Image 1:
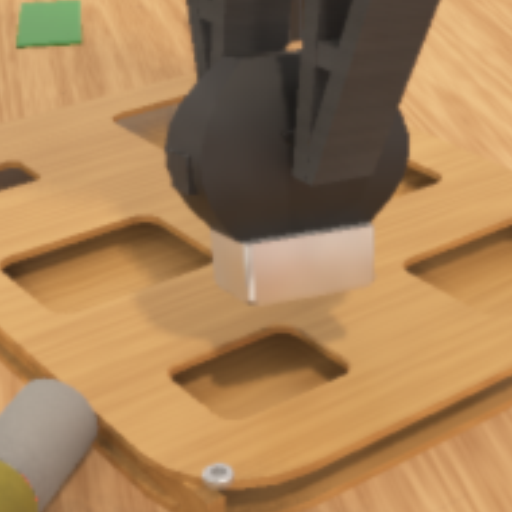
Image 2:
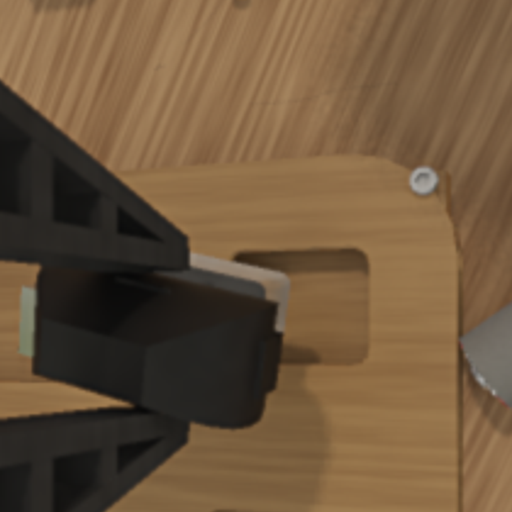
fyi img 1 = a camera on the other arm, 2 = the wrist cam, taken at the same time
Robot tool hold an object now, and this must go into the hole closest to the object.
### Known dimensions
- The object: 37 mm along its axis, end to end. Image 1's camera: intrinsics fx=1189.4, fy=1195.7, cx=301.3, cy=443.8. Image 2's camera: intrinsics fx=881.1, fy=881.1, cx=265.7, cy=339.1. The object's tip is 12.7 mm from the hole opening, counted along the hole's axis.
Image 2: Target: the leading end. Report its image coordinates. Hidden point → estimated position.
(224, 310)
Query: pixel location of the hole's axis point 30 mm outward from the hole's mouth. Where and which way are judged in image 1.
(252, 204)
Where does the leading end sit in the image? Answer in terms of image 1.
(294, 285)
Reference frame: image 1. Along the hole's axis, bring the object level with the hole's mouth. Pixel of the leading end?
(295, 350)
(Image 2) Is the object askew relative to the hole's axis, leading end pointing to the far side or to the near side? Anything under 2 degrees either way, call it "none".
Near side
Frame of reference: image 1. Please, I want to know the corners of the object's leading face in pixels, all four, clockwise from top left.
(215, 285), (332, 266), (375, 286), (252, 307)
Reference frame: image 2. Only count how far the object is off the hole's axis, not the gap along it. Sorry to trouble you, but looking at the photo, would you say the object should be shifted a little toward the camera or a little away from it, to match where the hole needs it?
toward
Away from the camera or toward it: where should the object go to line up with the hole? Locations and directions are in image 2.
Toward it
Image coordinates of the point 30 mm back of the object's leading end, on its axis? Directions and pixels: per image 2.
(121, 349)
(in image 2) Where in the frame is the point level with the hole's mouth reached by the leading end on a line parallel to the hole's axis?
(251, 312)
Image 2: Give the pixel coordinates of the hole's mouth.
(295, 307)
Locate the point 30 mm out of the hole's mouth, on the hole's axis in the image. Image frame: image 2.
(233, 300)
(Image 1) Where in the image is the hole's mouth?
(259, 368)
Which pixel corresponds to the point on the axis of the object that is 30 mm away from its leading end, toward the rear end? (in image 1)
(284, 99)
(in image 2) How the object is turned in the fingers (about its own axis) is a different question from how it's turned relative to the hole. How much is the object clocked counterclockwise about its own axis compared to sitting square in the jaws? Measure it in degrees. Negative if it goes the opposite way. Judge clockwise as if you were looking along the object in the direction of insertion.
-14
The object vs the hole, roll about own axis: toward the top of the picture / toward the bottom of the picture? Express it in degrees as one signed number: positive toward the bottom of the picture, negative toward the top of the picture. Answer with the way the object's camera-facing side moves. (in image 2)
13
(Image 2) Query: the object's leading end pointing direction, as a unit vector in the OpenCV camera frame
[0.43, -0.21, 0.88]
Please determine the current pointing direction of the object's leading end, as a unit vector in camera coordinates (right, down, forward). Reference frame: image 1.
[0.05, 0.92, 0.38]
